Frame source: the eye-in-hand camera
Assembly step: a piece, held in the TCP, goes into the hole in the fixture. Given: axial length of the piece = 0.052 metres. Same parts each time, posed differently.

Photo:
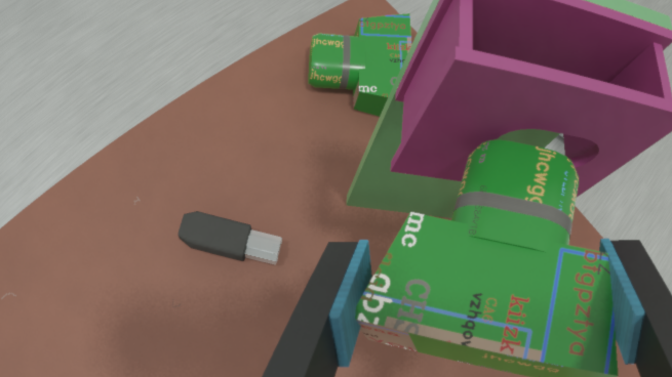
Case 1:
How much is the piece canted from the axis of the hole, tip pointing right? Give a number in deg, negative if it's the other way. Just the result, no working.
12.3
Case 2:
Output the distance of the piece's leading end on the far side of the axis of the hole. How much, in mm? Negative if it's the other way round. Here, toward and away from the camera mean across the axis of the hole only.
-3.0
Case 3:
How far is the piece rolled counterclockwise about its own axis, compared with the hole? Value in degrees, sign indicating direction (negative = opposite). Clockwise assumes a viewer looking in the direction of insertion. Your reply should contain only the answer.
20.8
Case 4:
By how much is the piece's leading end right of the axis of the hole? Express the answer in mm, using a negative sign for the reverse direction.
-5.6
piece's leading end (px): (524, 162)
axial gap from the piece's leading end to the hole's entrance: 4.7 mm

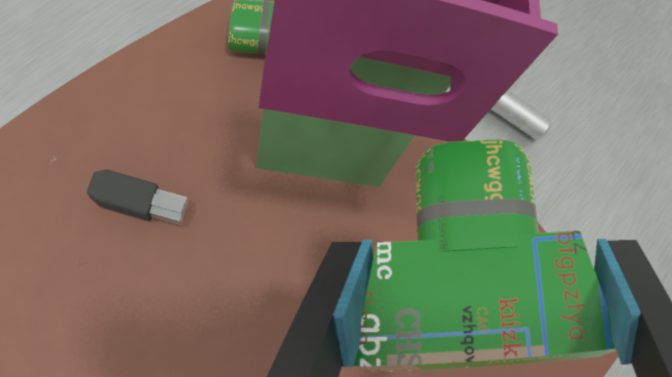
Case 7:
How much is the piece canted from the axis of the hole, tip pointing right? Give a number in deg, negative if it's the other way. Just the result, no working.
-3.3
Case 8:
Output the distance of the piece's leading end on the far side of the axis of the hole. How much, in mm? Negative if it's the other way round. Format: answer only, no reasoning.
10.2
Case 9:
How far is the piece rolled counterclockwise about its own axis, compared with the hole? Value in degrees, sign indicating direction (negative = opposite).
23.6
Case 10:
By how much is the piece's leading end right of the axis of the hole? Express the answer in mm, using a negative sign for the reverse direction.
17.1
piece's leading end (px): (472, 156)
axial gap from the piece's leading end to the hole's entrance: 16.4 mm

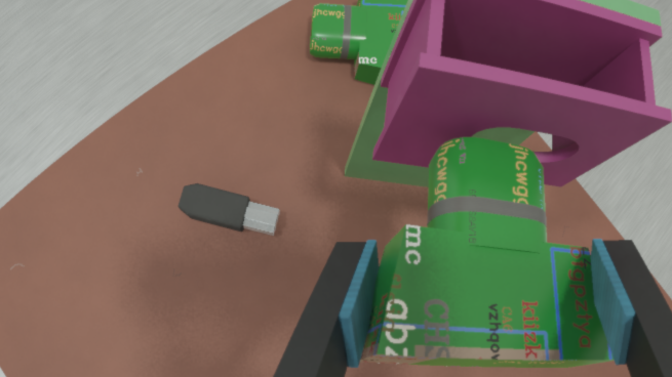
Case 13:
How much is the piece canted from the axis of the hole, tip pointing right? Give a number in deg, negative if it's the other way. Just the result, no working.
-2.5
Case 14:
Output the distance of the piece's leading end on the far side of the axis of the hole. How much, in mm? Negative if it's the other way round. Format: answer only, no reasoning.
-4.1
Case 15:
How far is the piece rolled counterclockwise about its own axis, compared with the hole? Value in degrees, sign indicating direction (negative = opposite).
-4.2
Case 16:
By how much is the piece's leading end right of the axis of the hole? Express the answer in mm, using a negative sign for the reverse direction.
-9.8
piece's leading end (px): (486, 156)
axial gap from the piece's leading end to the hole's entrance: 4.7 mm

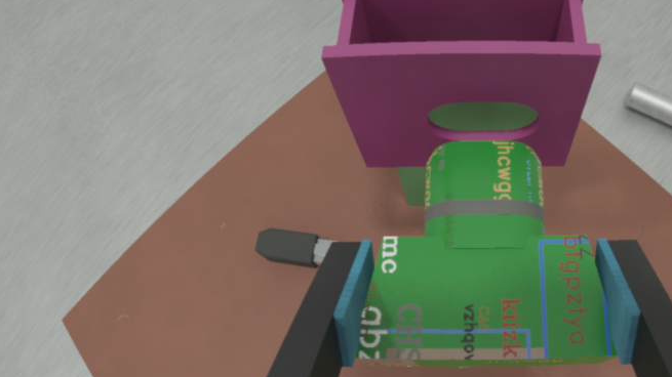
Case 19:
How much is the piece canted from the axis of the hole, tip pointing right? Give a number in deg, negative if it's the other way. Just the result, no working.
0.0
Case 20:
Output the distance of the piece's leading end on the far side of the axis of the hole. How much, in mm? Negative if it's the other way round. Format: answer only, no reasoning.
0.0
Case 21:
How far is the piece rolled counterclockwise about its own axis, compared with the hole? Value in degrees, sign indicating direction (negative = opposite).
0.0
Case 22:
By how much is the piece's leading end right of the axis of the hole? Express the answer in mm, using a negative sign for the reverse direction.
0.0
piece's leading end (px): (483, 156)
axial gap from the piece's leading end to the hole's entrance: 10.0 mm

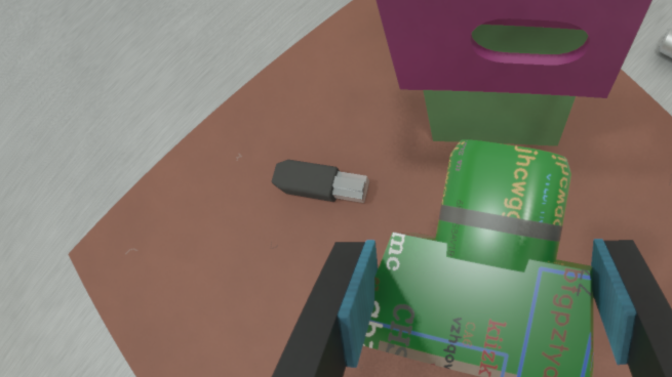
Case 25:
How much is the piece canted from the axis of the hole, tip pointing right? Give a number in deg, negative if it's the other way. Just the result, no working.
9.0
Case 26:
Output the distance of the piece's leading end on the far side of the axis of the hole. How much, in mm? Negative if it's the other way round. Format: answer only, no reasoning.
5.4
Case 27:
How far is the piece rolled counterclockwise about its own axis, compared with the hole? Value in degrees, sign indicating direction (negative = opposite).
12.5
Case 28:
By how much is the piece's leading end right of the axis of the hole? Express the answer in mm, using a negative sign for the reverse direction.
-3.8
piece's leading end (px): (513, 150)
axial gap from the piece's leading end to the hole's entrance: 27.2 mm

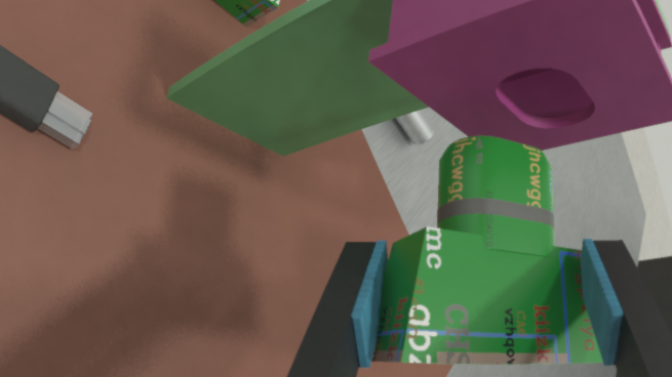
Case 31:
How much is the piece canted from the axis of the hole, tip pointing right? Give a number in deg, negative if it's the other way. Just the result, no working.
0.2
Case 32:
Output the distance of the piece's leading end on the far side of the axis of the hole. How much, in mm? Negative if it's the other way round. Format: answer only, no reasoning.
6.3
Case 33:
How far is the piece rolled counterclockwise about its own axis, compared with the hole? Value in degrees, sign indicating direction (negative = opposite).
27.9
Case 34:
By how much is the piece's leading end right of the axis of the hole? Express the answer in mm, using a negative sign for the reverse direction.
-13.4
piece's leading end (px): (496, 154)
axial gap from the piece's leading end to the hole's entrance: 11.6 mm

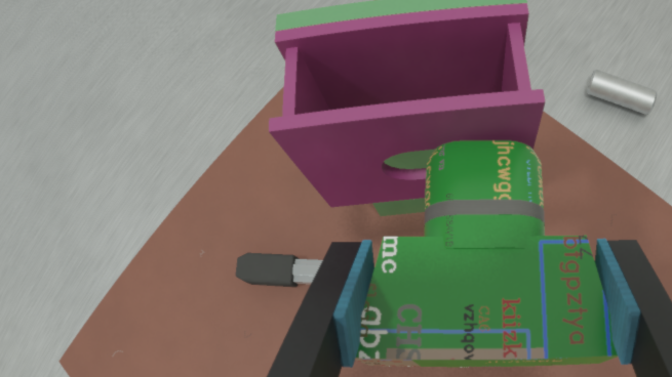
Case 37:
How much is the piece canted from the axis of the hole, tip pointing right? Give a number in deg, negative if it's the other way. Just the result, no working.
5.7
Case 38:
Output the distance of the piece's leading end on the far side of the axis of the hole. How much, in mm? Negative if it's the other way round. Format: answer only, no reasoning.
-6.2
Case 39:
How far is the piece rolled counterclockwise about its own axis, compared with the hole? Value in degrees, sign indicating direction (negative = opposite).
0.0
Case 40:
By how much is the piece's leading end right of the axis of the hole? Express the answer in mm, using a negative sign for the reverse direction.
12.4
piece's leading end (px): (483, 156)
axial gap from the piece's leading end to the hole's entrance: 1.7 mm

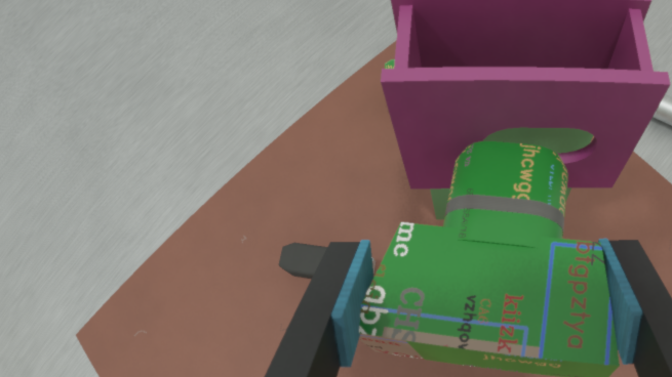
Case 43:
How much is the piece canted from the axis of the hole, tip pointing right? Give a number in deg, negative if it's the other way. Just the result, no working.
8.4
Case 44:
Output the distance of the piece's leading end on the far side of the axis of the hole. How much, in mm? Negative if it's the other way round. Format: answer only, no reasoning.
2.8
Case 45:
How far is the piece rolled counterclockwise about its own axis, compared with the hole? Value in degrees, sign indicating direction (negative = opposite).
5.6
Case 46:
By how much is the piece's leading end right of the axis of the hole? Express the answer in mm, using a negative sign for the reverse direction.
-7.0
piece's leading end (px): (513, 161)
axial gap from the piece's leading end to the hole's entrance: 2.4 mm
